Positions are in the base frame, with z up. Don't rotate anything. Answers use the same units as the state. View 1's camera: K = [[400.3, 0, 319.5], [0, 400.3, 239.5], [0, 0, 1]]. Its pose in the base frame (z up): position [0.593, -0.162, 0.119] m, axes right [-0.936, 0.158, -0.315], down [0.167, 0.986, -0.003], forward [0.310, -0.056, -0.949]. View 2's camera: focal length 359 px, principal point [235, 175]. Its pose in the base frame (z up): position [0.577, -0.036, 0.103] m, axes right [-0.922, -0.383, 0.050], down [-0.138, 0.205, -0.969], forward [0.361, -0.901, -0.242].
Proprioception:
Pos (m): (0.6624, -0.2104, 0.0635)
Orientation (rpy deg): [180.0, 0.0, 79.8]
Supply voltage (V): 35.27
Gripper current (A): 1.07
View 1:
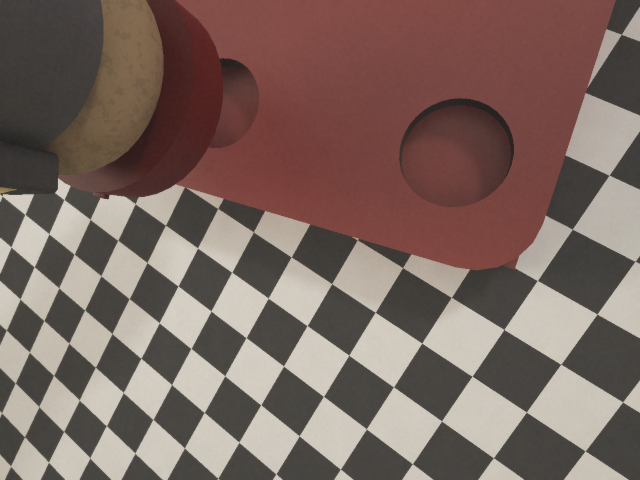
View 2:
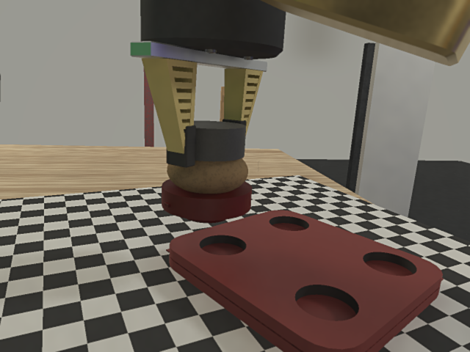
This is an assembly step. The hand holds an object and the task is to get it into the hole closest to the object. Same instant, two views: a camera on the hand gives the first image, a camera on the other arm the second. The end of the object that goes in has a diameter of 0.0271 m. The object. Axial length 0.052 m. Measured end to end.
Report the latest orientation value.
[180.0, 0.0, 79.8]
